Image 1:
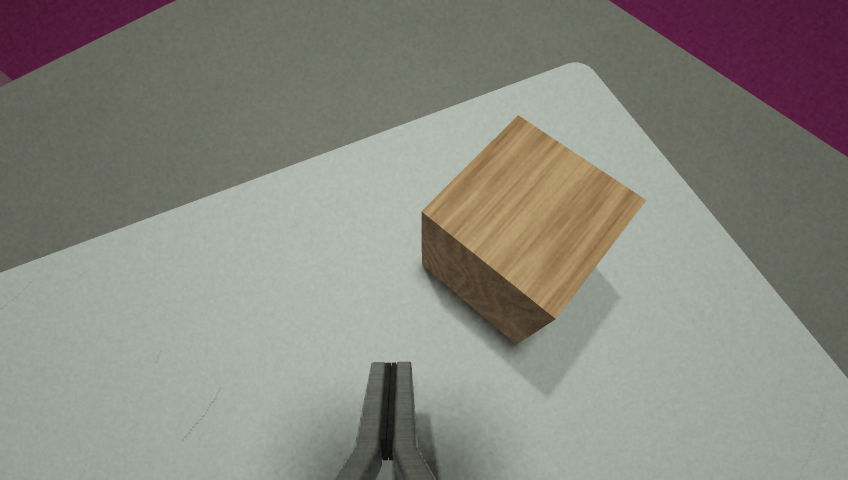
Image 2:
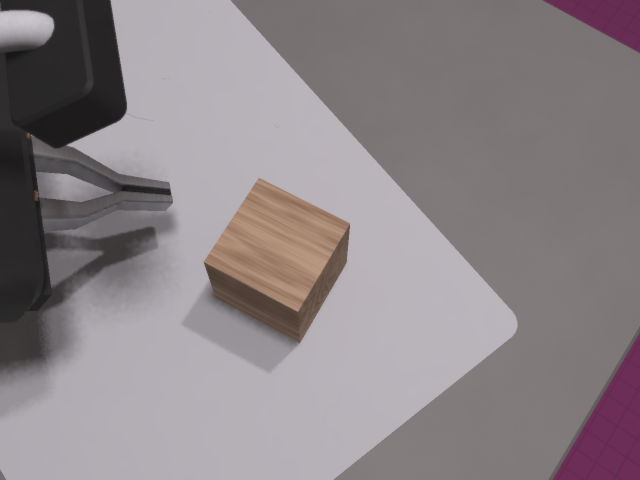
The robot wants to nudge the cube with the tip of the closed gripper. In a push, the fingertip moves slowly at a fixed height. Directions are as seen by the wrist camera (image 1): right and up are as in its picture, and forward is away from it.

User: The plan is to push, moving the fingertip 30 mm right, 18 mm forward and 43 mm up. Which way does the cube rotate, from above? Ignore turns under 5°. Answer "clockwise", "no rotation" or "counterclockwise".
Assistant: clockwise

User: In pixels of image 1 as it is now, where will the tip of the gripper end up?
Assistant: (475, 244)

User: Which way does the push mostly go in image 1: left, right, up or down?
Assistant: up

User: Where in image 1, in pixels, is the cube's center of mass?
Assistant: (517, 237)
